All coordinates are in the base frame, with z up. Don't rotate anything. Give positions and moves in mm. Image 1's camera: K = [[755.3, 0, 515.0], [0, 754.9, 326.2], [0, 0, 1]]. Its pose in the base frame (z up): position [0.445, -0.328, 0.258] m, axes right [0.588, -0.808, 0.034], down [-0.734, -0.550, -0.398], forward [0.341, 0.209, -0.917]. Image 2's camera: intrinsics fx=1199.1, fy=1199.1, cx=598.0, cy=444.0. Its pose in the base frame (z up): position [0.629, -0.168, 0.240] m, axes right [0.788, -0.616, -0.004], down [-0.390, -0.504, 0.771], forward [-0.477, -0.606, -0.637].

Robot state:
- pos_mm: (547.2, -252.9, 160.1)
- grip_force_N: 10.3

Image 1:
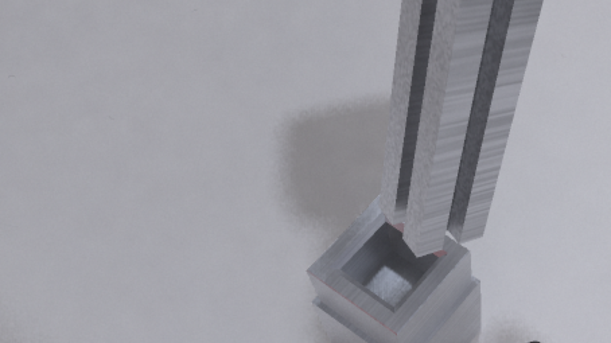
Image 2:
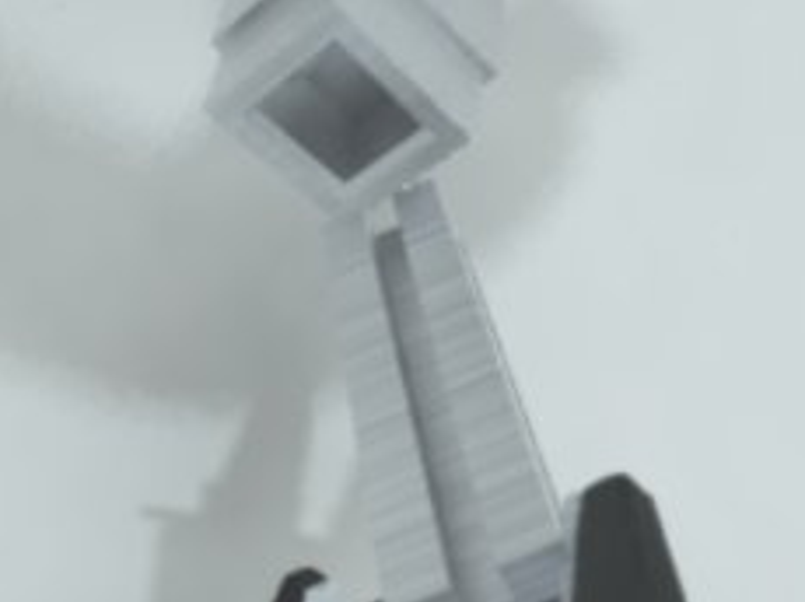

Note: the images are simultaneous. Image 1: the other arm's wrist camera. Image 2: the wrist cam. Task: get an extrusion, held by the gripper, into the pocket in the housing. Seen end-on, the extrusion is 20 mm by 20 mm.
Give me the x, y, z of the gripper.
(547.2, -252.9, 160.1)
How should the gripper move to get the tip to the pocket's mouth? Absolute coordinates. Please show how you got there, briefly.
Now at (547.2, -252.9, 160.1)
Move by (-6.4, 13.0, -26.0)
x: 547.2 - 6.4 = 540.8
y: -252.9 + 13.0 = -239.9
z: 160.1 - 26.0 = 134.1
Final answer: (540.8, -239.9, 134.1)
